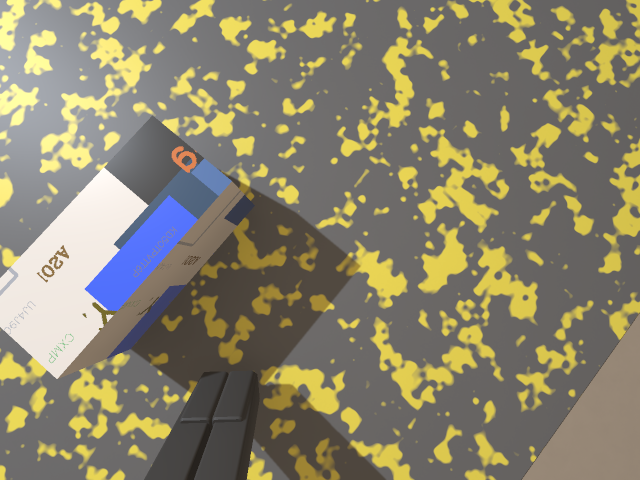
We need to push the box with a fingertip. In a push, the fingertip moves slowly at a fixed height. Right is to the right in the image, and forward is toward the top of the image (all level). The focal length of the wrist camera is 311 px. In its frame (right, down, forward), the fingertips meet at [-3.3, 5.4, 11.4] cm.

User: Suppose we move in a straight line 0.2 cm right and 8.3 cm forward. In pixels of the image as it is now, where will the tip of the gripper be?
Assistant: [243, 168]

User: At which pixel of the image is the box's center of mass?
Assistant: [140, 246]

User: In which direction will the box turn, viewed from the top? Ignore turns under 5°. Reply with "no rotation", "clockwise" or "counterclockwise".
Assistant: counterclockwise

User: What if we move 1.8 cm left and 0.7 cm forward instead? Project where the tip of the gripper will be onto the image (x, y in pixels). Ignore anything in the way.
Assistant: [181, 367]
